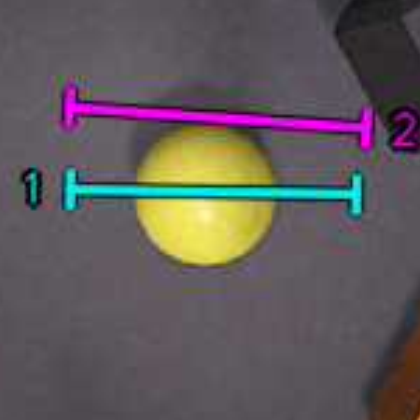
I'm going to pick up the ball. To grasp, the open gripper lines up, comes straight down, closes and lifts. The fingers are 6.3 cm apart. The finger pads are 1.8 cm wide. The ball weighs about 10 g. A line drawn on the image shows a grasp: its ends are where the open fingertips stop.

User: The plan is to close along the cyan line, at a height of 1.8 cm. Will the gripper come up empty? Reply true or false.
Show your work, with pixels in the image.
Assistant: Open fingertips: (70, 189) and (356, 194)
Way in: clear.
The fingers overlap it by 1.4 cm from their tips.
Width at the pads: 3.1 cm
Once gripped, the pads press on it about 10° from head-on.
Weight: about 10 g
Center of mass: (205, 192), 0.1 cm horizontally from the middle of where it's gripped
The pads can hold that.
Answer: false
